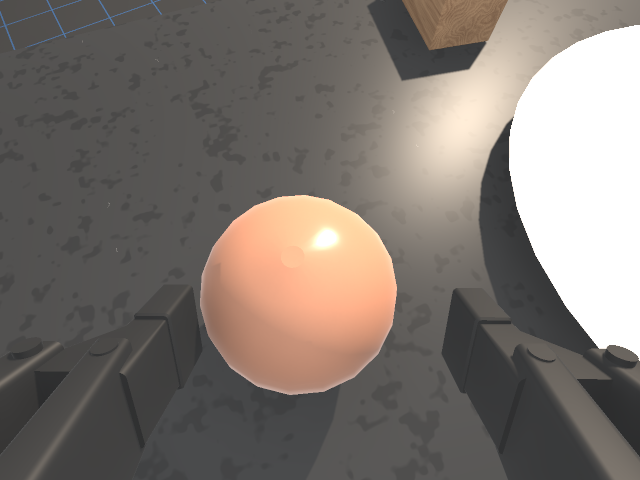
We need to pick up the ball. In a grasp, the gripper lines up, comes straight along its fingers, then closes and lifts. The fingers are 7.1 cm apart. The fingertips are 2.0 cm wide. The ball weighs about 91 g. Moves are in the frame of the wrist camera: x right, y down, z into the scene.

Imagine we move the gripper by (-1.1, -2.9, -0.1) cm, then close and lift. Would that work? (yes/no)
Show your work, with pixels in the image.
Open fingertips: (159, 218) and (408, 220)
Their height above the table: 6.3 cm
Way in: clear.
The fingers overlap it by 1.5 cm from their tips.
They meet a corner or a slope.
That's too steep for friction to hold.
Answer: no

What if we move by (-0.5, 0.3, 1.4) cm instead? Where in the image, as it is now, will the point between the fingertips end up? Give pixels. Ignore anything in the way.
(307, 318)

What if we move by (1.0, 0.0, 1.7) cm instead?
(350, 308)
